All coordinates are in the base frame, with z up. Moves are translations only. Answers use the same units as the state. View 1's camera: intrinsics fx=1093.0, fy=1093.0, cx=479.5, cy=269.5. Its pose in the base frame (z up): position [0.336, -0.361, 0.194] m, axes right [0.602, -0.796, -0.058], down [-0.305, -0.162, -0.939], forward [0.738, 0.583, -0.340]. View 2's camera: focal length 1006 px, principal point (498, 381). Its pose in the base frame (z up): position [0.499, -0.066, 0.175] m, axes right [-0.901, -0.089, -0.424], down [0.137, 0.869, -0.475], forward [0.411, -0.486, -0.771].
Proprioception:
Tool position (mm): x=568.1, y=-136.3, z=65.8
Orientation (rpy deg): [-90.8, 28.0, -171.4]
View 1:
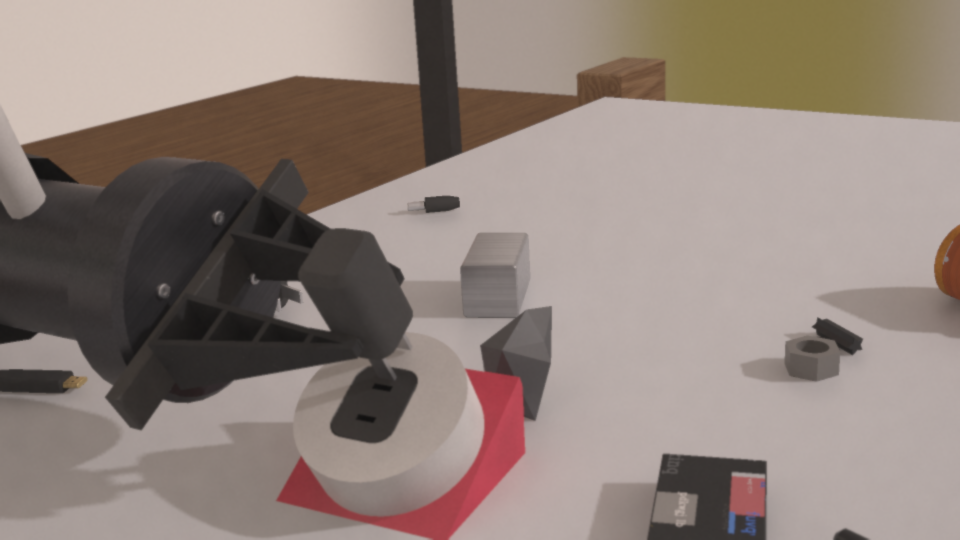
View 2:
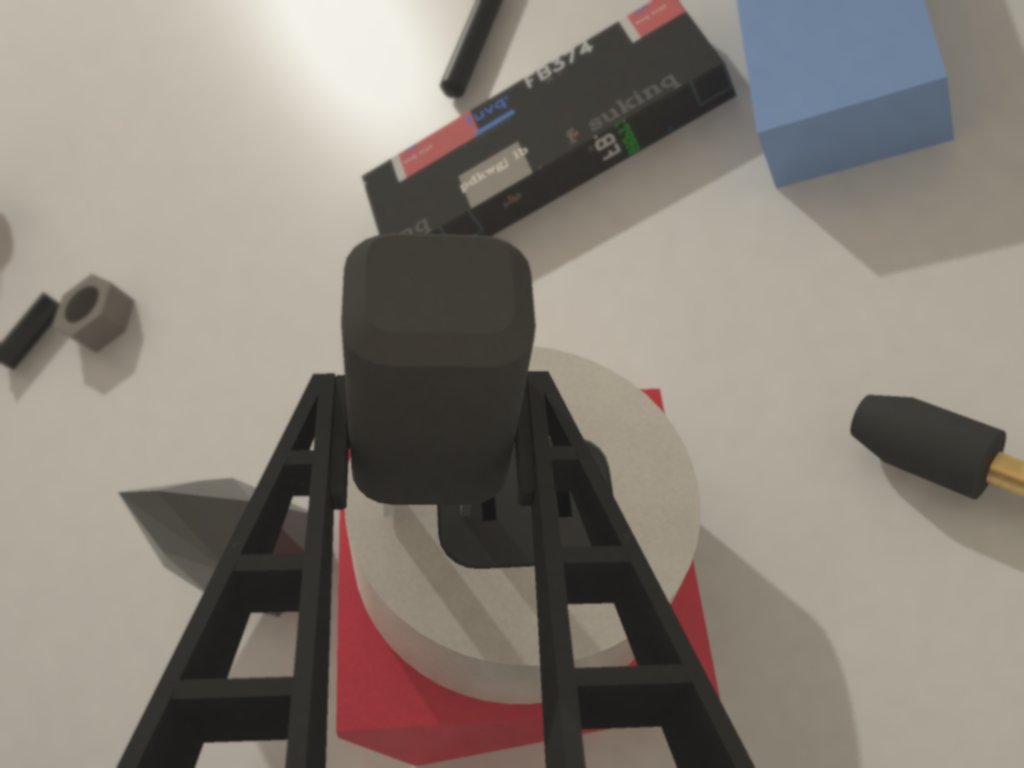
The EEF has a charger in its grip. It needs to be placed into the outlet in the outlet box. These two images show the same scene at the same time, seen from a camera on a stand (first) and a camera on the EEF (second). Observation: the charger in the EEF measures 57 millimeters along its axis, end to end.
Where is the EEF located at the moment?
x=568.1, y=-136.3, z=65.8
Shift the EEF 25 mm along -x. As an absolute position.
x=543.1, y=-136.3, z=65.8
